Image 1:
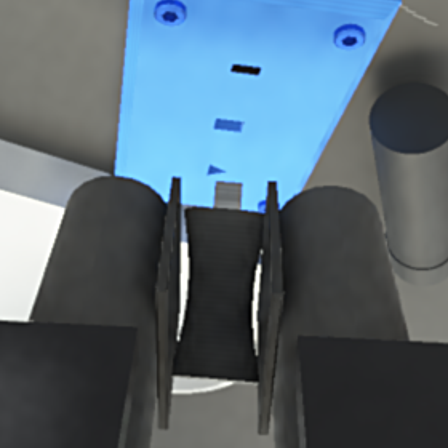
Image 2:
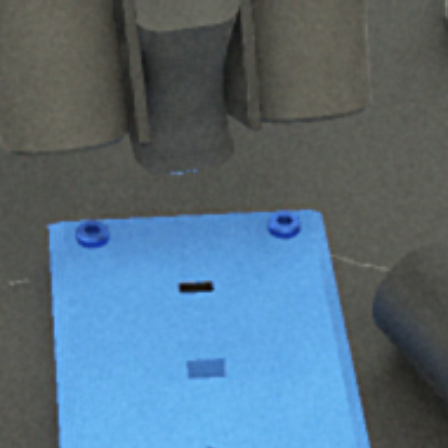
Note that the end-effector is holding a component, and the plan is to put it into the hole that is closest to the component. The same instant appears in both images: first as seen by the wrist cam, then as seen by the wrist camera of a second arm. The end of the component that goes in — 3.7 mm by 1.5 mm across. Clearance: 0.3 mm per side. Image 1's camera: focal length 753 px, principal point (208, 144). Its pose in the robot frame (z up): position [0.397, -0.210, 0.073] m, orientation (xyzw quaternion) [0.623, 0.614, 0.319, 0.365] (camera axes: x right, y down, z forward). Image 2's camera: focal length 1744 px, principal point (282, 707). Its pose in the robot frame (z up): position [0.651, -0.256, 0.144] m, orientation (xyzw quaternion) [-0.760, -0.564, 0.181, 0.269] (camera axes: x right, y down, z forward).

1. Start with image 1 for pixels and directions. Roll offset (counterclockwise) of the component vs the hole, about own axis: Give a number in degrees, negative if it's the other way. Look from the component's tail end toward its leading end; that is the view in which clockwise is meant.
8

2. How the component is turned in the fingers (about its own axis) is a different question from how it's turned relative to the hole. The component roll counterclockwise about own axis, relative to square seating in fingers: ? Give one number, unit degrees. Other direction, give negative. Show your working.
Across its leading end, its midline runs from (215, 181) to (242, 184)
Square in the fingers, that would run from (215, 181) to (242, 184)
So it's rolled about 0°
Final answer: 0

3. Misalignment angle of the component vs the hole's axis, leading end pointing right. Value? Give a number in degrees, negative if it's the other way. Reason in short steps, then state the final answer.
Leading end at (229, 183)
20 mm back along its center line: (217, 335)
If it were straight, that would be at (223, 328)
The difference has a component of 6.1 px left
At about 8.15 px/mm, that's 6.1 / 8.15 = 0.7 mm
Its tail end leans asin(0.7 / 20) = 2° that way, so its leading end points right
Final answer: 2

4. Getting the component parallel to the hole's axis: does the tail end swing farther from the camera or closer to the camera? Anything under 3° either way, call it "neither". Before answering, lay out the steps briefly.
If it were straight, the component would be seen about 61° from end-on
It's seen about 74° from end-on
Its tail end leans 74 - 61 = 13° farther from the camera, so its leading end points closer to the camera
Final answer: closer

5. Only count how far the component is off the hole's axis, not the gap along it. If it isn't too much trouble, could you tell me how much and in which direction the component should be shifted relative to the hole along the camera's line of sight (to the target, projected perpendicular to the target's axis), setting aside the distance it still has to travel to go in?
1.2 mm toward the camera

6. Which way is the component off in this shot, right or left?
It's off to the left.

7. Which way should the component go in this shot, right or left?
It should go right.
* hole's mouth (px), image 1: (245, 69)
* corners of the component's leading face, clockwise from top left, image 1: (215, 180), (243, 182), (242, 185), (215, 183)
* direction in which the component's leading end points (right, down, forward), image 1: [0.08, -0.94, 0.32]
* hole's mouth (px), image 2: (196, 287)
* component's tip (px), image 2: (181, 167)
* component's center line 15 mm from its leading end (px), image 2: (181, 70)
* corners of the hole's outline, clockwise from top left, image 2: (178, 282), (212, 281), (214, 291), (179, 293)
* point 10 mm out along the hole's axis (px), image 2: (195, 219)
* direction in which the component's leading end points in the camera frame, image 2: [-0.05, 0.41, 0.91]
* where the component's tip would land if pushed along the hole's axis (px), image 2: (184, 295)
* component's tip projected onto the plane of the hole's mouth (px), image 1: (233, 74)

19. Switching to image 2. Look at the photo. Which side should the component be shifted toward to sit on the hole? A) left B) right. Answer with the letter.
B
